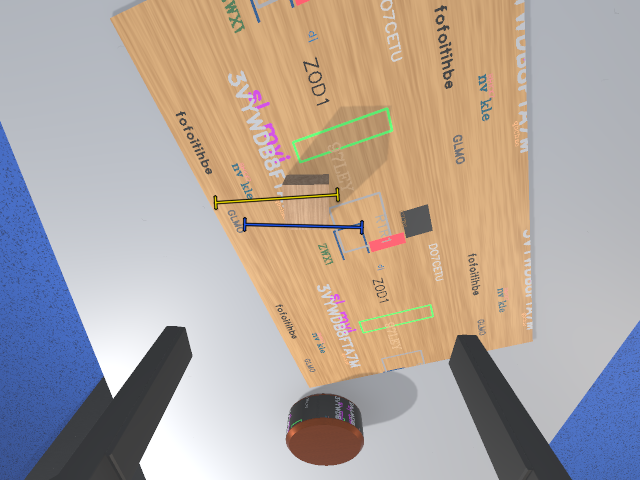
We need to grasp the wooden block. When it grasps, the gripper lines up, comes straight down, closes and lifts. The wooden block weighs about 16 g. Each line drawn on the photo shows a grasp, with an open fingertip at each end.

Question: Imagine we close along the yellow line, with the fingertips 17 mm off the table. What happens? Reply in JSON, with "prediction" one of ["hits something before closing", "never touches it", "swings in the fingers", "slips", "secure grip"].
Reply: {"prediction": "secure grip"}
